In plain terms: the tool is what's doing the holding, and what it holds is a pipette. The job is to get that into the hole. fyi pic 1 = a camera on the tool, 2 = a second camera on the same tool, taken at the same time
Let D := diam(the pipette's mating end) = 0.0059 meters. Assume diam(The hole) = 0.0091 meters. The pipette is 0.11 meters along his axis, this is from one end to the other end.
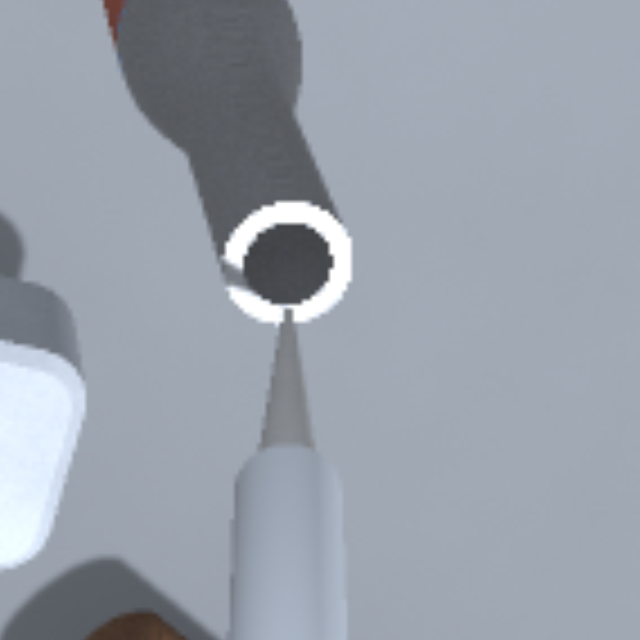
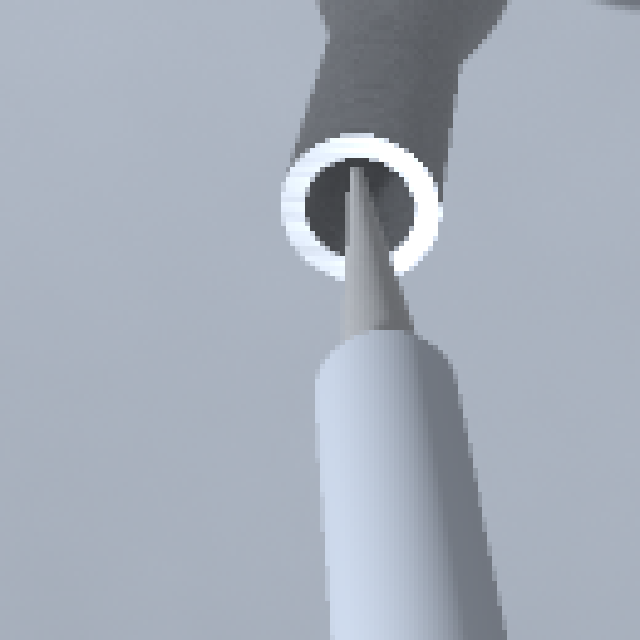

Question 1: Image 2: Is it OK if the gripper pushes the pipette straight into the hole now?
Not yet. Tilt the pipette's back end 8° left and 3° to the far side, pivoting on its leading end. Move the pipette 4.1 mm to the far side. Then slide it straight in.

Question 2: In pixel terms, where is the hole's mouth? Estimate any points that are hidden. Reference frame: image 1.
(287, 264)

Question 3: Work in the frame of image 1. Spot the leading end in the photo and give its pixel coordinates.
(287, 313)

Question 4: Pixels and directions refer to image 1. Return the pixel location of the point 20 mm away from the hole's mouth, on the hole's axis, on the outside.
(318, 348)

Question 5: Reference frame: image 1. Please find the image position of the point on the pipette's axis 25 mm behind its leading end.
(287, 428)

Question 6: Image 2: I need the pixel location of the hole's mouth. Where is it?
(359, 209)

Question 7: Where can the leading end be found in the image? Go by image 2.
(356, 174)

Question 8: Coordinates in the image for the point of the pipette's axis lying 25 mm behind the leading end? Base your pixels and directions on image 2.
(374, 312)

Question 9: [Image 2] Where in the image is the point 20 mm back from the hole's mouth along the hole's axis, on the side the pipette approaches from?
(335, 321)

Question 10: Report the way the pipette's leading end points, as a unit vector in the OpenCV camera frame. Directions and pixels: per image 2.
[0.00, -0.27, 0.96]

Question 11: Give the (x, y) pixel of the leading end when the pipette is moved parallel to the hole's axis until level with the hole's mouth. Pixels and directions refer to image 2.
(359, 161)

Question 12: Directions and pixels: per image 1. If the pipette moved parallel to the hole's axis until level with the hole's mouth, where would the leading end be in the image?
(284, 302)

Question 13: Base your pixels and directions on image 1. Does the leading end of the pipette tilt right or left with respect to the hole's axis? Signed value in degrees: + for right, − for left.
8
